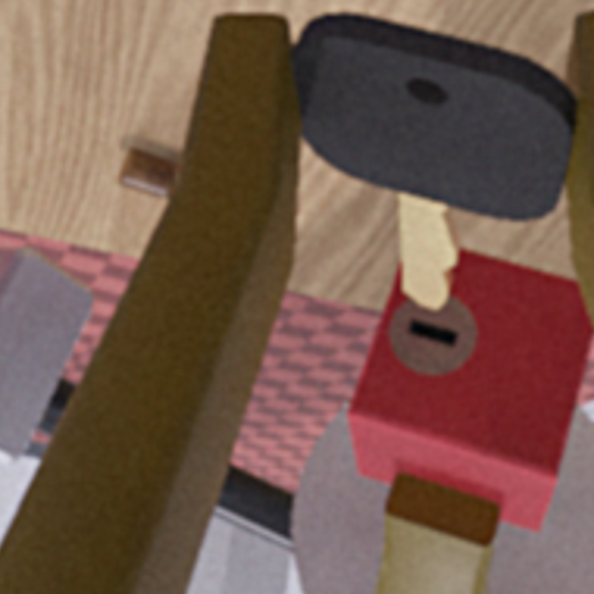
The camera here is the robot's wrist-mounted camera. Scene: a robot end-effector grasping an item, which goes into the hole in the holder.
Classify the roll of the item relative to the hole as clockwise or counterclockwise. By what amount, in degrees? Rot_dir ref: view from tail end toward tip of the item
0 degrees
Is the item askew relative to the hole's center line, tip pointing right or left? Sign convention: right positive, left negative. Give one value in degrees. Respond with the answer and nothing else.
0
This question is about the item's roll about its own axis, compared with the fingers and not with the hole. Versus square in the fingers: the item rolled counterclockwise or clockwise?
Clockwise
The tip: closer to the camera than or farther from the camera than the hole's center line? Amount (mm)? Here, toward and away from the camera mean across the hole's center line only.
5.1 mm closer
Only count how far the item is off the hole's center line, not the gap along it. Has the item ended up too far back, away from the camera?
No
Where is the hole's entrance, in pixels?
(432, 333)
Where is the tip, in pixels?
(431, 300)
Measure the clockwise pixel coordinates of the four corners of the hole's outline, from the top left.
(412, 318), (458, 332), (454, 347), (406, 333)
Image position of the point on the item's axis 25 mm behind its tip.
(431, 210)
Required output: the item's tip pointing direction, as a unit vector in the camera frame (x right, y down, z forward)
[0.02, 0.51, 0.86]
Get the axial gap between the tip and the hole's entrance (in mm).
24.7
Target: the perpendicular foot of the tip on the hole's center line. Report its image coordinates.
(433, 262)
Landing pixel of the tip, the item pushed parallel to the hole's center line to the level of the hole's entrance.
(431, 366)
